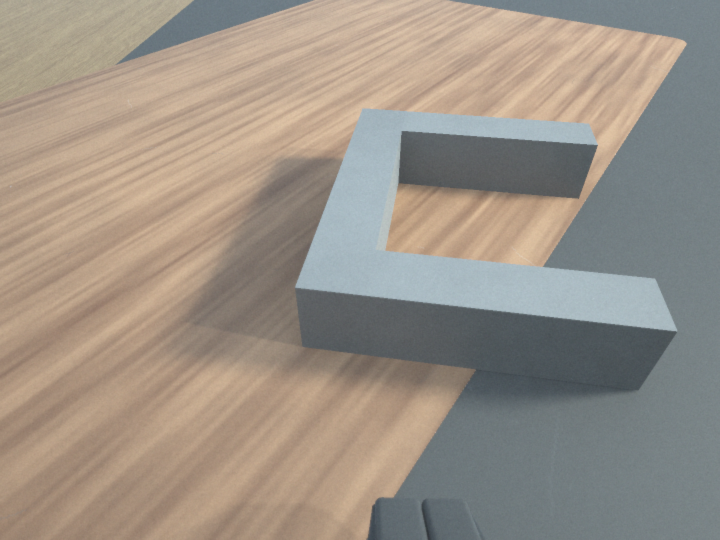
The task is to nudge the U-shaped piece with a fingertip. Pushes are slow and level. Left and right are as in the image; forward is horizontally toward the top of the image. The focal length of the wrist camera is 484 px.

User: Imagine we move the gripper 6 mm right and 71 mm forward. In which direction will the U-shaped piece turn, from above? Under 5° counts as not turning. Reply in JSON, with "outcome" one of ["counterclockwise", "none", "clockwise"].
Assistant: {"outcome": "none"}

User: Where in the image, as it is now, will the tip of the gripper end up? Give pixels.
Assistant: (416, 270)

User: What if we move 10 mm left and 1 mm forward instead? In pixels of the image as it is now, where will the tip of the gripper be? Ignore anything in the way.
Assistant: (362, 527)

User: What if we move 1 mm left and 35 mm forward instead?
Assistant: (402, 372)

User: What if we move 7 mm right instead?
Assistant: (459, 535)
